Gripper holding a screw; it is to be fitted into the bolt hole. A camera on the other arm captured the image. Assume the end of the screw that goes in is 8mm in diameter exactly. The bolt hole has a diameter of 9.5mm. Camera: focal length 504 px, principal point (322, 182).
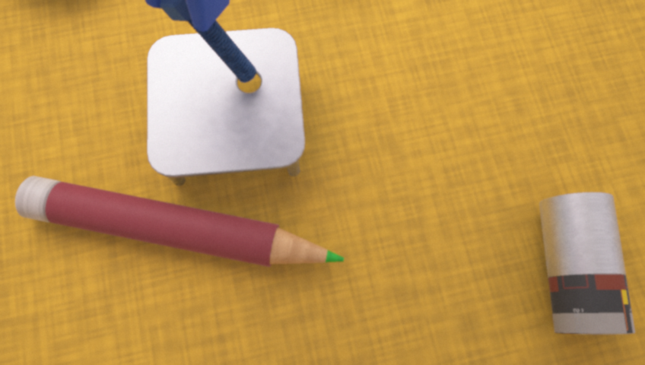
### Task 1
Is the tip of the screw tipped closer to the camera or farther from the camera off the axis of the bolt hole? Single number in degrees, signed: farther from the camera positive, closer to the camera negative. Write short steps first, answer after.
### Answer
Tip at (248, 74)
30 mm back along its center line: (199, 18)
If it were straight, that would be at (235, 31)
The difference has a component of 28.8 px farther from the camera
At about 2.7 px/mm, that's 28.8 / 2.7 = 10.7 mm
Its upper end leans asin(10.7 / 30) = 21° that way, so its tip points closer to the camera
Final answer: -21
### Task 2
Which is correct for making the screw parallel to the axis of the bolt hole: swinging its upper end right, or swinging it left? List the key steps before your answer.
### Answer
Tip at (248, 74)
30 mm back along its center line: (199, 18)
If it were straight, that would be at (235, 31)
The difference has a component of 31.5 px left
At about 3.08 px/mm, that's 31.5 / 3.08 = 10.2 mm
Its upper end leans asin(10.2 / 30) = 20° that way, so its tip points right
Final answer: Right
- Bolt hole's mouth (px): (248, 80)
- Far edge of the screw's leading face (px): (247, 67)
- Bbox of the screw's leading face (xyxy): [239, 66, 256, 83]
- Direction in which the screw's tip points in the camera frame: [0.42, 0.46, 0.78]
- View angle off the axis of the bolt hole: 27°
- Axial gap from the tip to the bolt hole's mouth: 4.5 mm
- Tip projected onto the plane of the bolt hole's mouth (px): (249, 80)
